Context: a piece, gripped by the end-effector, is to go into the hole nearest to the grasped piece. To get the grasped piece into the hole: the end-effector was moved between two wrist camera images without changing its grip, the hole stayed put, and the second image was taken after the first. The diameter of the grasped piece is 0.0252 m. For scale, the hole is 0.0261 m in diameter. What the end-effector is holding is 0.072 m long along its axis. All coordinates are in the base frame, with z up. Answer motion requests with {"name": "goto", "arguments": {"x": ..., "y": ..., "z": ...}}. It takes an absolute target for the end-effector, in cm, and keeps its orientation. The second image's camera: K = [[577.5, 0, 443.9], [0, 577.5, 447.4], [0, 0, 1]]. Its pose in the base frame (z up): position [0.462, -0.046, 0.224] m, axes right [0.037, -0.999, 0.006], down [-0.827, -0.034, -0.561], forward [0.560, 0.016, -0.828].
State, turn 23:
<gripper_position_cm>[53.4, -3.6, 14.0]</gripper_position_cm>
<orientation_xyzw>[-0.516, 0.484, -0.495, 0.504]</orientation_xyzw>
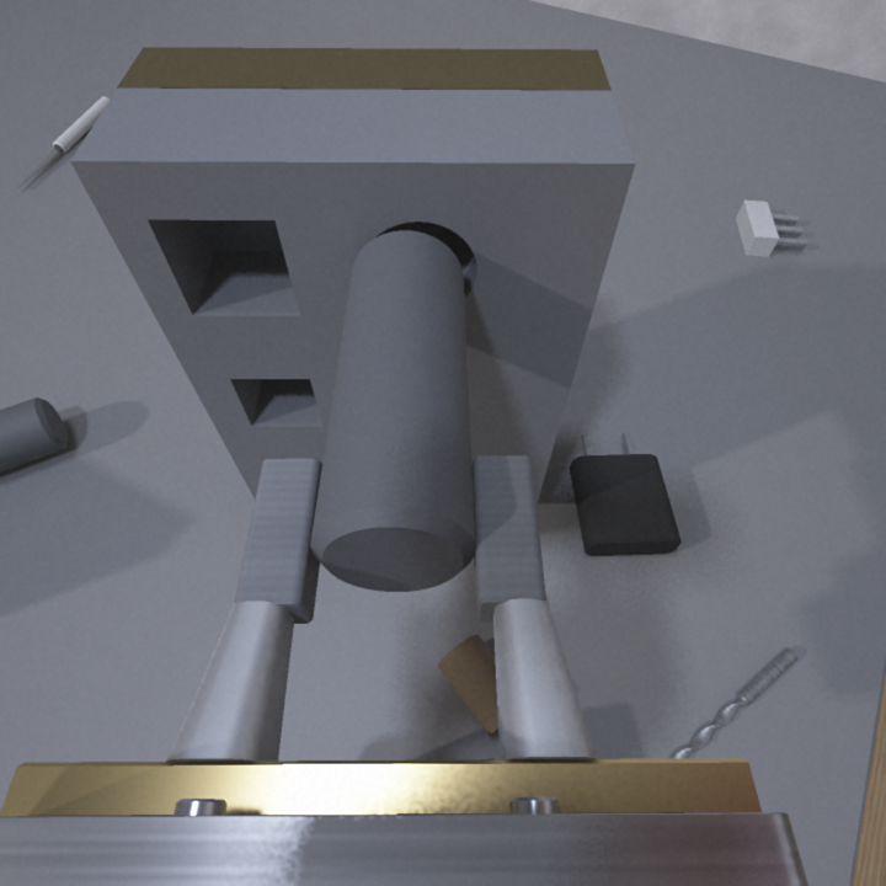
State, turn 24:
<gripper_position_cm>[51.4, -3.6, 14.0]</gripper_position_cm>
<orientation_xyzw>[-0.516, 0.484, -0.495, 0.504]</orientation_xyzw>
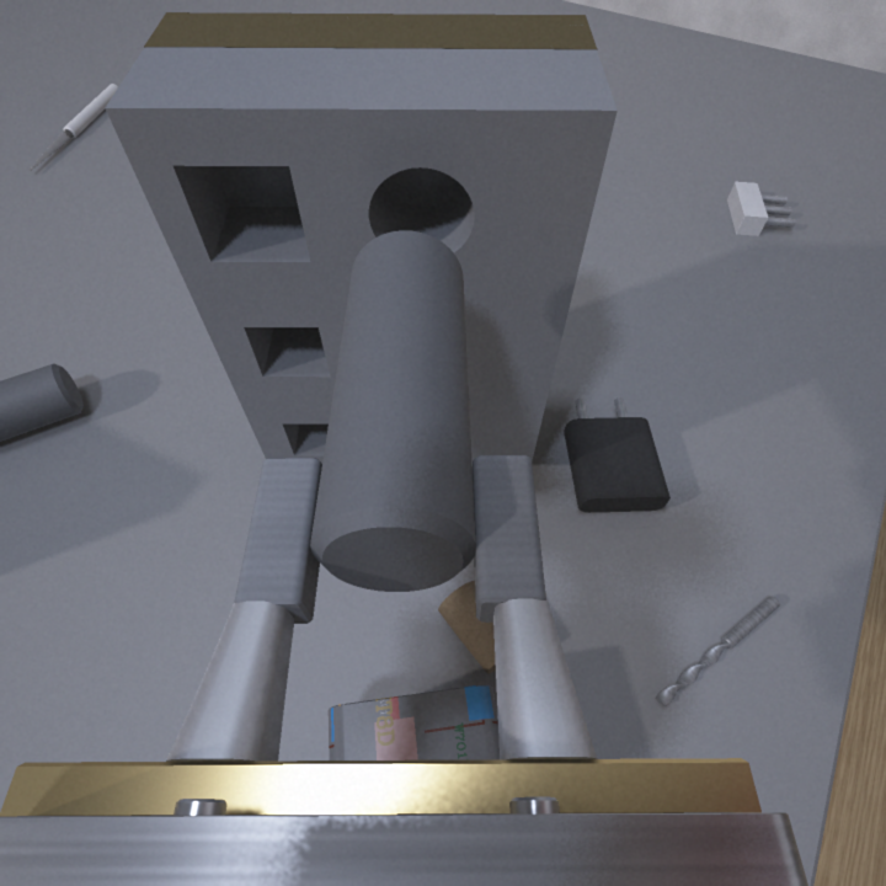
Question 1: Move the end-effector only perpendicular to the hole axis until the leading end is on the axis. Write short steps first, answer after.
Now at [51.4, -3.6, 14.0]
Move by [0.0, -0.3, 0.0]
x: 51.4 + 0.0 = 51.4
y: -3.6 - 0.3 = -3.9
z: 14.0 + 0.0 = 14.0
Answer: {"name": "goto", "arguments": {"x": 51.4, "y": -3.9, "z": 14.0}}
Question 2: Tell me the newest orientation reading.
[-0.516, 0.484, -0.495, 0.504]
